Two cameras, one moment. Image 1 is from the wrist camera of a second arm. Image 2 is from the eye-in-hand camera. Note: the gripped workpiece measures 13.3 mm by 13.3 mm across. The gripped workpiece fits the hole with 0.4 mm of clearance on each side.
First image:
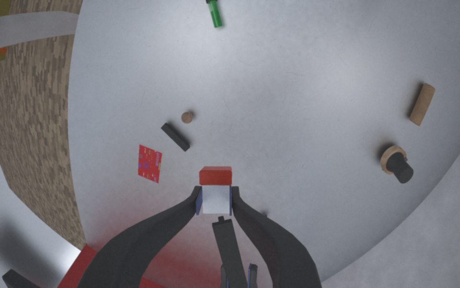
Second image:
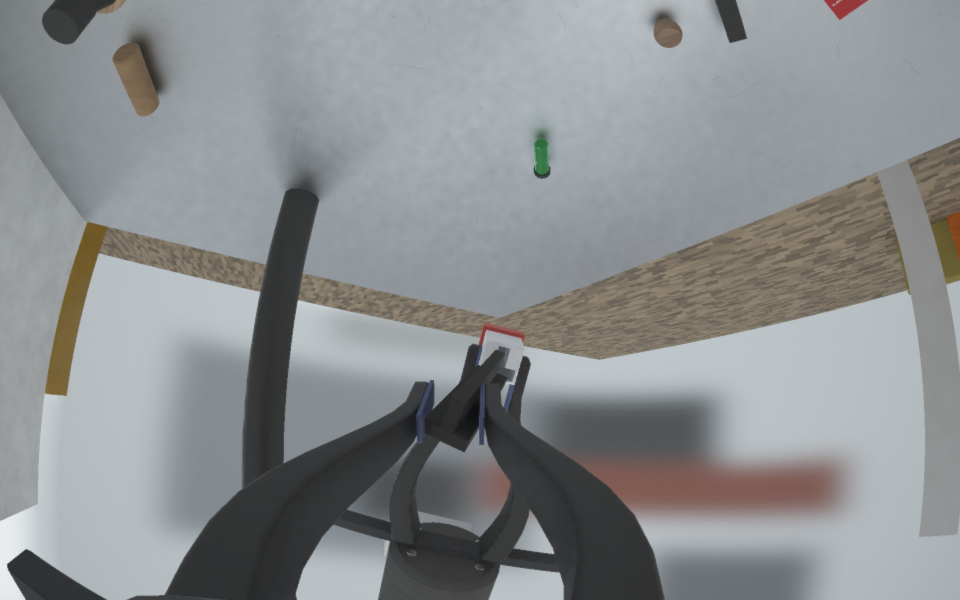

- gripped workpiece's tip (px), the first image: [221, 219]
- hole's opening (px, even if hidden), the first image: [217, 209]
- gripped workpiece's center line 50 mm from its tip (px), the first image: [236, 275]
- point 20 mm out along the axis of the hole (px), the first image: [217, 236]
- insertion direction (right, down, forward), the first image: [0.00, -1.00, -0.02]
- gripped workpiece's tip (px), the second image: [494, 365]
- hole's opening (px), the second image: [500, 362]
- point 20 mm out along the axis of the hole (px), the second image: [502, 378]
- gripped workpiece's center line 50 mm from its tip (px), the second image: [462, 406]
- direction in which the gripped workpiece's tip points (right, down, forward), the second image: [0.22, -0.09, 0.97]
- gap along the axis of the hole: 7 mm
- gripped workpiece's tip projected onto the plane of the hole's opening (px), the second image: [494, 360]
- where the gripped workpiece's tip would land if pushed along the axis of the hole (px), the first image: [221, 209]
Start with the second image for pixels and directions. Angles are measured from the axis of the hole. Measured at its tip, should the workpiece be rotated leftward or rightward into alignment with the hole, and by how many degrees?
Leftward, 11°
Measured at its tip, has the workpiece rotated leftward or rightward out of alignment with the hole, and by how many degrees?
Rightward, 11°
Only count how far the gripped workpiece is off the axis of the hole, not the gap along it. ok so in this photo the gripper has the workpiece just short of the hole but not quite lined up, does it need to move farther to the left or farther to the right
farther to the right
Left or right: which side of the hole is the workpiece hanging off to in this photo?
left
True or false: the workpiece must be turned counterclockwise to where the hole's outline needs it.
True
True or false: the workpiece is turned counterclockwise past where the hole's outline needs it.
False
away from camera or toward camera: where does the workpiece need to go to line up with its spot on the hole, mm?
away from camera, 1 mm
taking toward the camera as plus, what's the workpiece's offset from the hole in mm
+1 mm
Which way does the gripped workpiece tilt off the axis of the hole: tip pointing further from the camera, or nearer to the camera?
further
